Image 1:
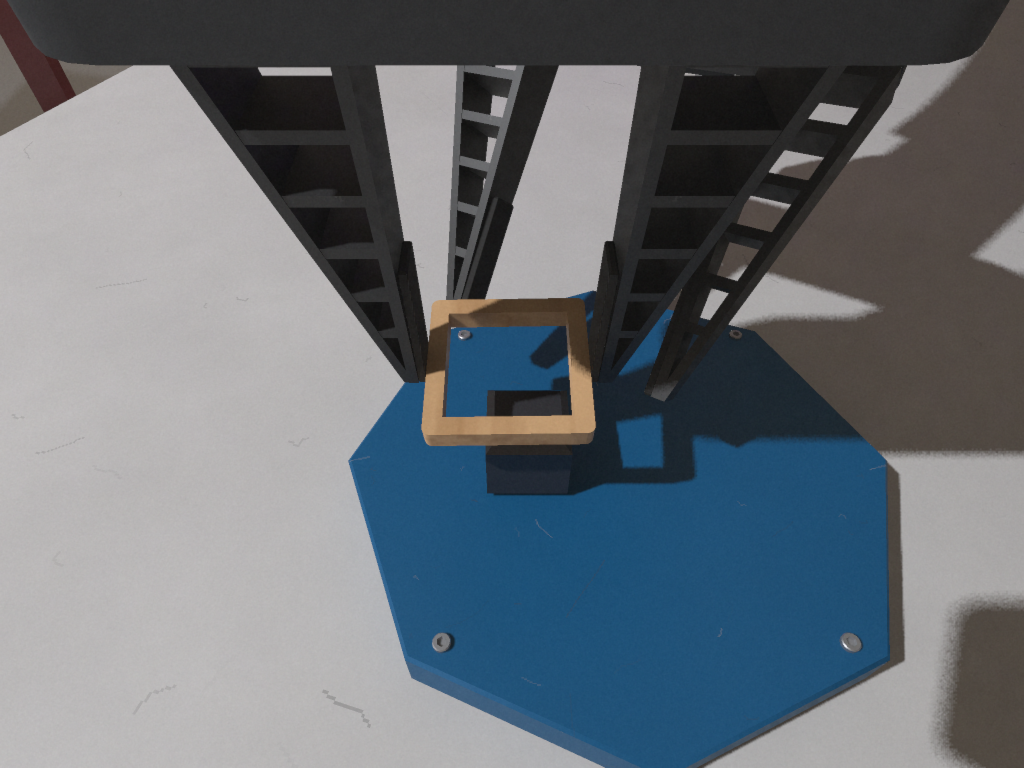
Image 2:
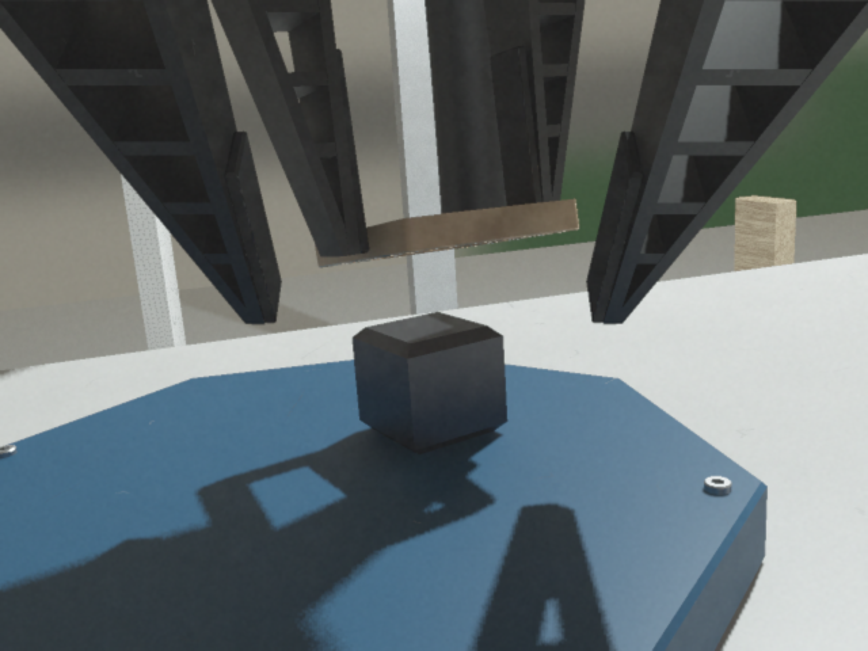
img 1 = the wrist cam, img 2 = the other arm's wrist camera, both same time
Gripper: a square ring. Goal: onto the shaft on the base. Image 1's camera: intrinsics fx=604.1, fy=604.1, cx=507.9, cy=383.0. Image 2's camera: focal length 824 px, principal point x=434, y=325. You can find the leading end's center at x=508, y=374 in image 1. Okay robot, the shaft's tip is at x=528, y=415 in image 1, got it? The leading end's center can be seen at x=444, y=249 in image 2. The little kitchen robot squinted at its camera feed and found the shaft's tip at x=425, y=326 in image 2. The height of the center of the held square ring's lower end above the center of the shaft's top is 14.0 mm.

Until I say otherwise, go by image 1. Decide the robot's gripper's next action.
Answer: Tilt the square ring's top 10° away from the camera, pivoting on its leading end. Shift the square ring 4.8 mm right. Then slide it straight on.
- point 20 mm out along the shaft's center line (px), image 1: x=530, y=358
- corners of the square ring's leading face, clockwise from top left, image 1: x=435, y=314, x=582, y=312, x=593, y=444, x=424, y=446
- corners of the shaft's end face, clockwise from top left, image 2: x=364, y=327, x=438, y=311, x=487, y=325, x=410, y=343
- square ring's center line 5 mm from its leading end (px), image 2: x=440, y=222
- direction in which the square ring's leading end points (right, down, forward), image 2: [0.14, 0.99, 0.08]
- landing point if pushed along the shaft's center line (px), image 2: x=448, y=322
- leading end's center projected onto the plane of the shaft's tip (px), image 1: x=508, y=413
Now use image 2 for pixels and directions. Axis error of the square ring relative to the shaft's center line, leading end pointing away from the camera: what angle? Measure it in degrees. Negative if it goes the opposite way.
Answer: -9
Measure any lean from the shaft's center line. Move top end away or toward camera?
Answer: toward
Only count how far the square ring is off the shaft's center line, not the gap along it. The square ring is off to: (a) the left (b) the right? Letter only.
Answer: b
